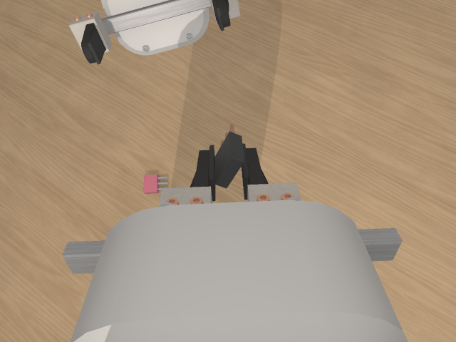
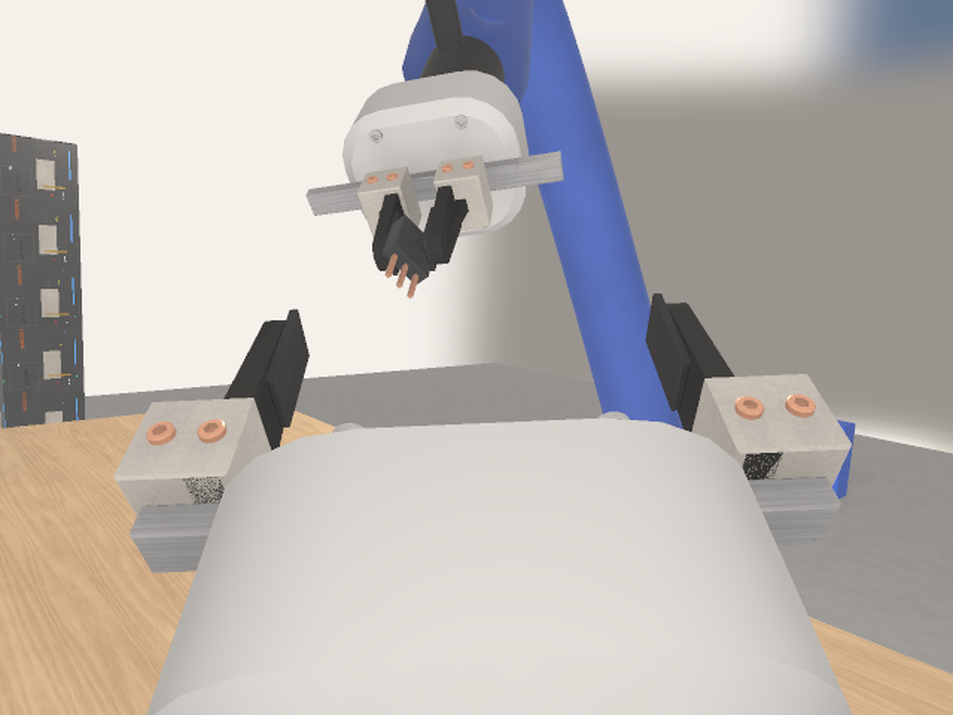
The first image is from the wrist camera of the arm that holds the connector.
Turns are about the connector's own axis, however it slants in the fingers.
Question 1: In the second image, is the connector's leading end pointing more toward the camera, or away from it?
Toward
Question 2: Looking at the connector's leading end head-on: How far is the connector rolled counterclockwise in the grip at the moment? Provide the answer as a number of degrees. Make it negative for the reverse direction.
28.4
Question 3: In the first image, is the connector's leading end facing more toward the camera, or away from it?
Away
